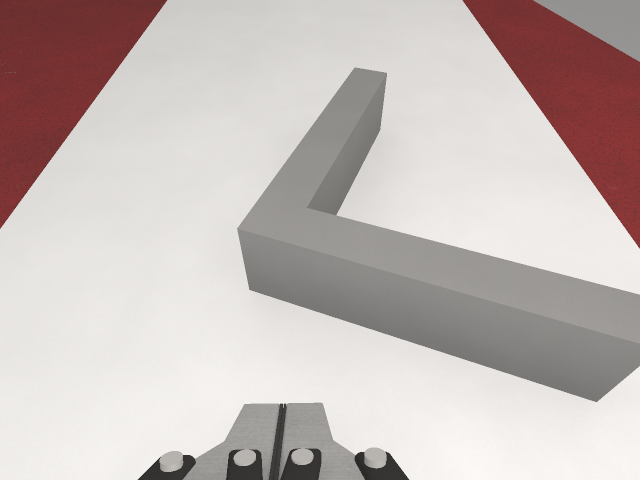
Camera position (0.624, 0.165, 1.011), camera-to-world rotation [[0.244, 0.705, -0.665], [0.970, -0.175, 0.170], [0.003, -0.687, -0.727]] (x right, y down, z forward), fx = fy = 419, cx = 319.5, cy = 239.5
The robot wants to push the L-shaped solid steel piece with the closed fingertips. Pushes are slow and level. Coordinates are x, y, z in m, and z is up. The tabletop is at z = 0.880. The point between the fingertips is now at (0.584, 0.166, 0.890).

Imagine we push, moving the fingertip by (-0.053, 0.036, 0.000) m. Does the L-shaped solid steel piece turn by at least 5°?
No

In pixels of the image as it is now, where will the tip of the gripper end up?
(352, 269)

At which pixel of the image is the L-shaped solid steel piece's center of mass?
(372, 216)

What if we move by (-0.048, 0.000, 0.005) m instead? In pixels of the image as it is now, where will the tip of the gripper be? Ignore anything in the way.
(257, 291)

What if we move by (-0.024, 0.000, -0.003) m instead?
(270, 364)
